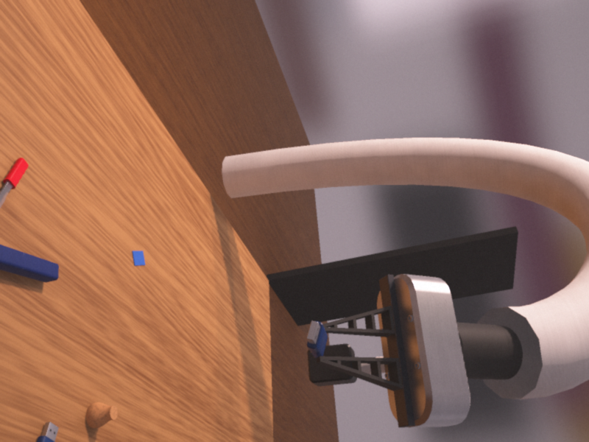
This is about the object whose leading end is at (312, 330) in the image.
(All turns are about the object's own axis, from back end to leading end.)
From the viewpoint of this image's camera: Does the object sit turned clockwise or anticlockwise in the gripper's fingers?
clockwise
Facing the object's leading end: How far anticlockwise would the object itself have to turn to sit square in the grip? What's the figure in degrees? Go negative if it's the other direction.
19.7
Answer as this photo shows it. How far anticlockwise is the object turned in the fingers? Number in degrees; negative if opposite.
-19.7
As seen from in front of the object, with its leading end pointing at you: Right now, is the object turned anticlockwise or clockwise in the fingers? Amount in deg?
19.7° clockwise
